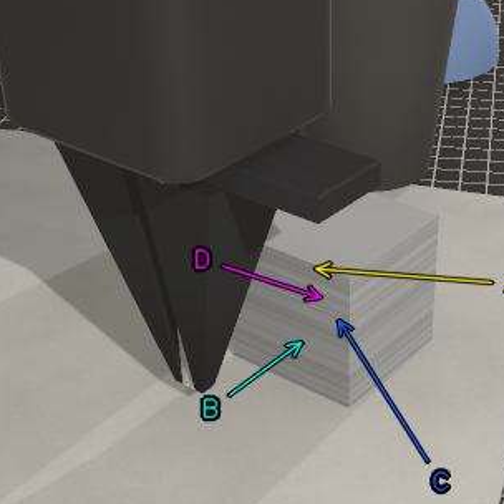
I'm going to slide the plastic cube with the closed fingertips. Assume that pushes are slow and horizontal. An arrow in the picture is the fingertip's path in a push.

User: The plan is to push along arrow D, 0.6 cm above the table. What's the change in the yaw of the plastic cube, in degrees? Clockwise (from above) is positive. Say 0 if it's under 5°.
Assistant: 7
